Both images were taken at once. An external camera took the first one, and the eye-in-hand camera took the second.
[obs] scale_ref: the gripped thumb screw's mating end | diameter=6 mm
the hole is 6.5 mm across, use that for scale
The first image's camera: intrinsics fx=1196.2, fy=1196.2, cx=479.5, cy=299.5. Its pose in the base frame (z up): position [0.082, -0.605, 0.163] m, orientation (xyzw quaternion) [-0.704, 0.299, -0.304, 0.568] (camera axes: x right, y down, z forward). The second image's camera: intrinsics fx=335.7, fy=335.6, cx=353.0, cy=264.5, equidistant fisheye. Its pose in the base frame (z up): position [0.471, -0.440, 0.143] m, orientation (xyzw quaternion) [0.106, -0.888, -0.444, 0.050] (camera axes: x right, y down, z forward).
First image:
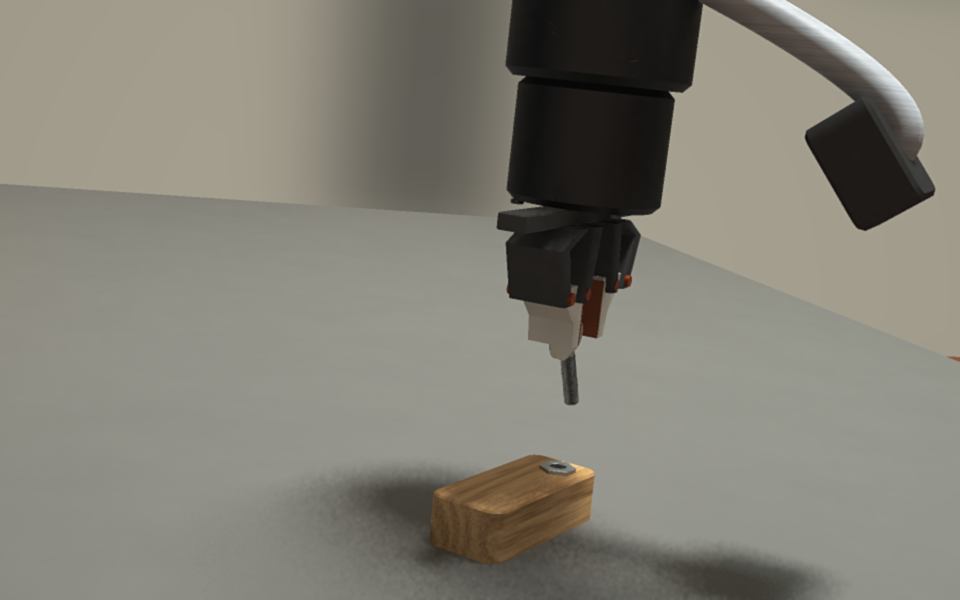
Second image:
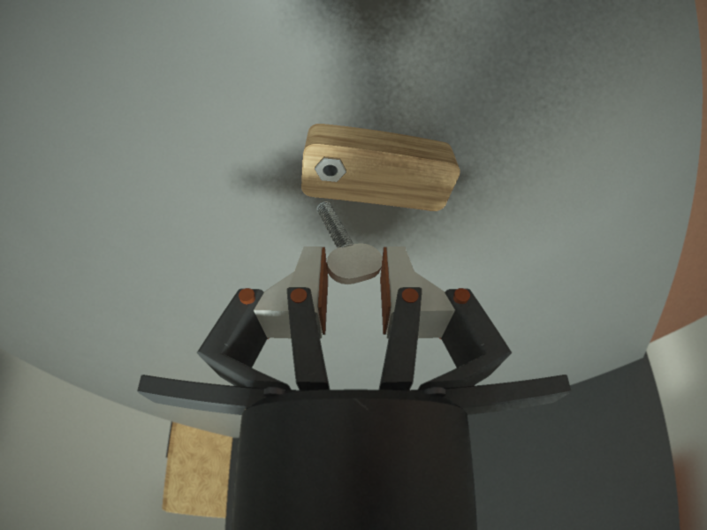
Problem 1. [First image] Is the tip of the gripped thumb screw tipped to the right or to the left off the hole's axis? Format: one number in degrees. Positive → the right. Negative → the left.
+9

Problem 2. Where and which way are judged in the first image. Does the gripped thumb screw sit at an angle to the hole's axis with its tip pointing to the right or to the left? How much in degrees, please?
Right, 9°

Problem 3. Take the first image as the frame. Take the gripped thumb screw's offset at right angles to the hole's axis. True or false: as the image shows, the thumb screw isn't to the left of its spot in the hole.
True

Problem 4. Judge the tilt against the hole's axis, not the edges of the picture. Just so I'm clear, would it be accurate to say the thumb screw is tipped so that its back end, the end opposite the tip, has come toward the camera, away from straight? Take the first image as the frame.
Yes
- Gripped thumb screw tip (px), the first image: (571, 401)
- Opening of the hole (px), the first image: (558, 465)
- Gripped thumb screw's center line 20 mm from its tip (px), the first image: (567, 359)
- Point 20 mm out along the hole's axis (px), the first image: (563, 417)
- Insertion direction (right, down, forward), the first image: [-0.09, 0.98, 0.17]
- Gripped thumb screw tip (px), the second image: (323, 207)
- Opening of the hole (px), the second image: (330, 171)
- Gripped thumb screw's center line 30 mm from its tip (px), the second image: (354, 264)
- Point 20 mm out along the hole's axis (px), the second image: (327, 200)
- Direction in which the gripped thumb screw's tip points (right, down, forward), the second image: [-0.40, -0.74, 0.54]
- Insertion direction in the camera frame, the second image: [0.00, -0.80, 0.60]
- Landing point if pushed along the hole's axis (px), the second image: (327, 166)
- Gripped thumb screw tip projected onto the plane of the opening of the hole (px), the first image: (564, 466)

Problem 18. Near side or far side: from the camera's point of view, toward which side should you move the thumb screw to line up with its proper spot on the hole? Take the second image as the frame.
Far side
